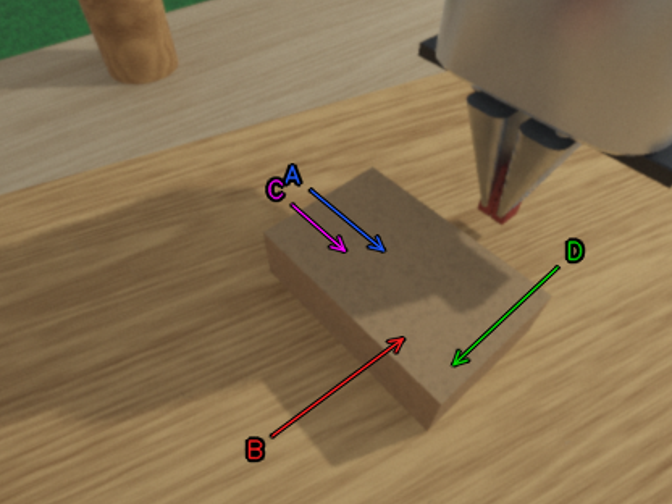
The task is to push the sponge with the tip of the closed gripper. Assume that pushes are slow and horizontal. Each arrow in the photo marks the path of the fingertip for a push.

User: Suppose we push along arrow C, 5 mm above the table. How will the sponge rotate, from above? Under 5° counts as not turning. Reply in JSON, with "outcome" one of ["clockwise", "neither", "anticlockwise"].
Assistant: {"outcome": "neither"}
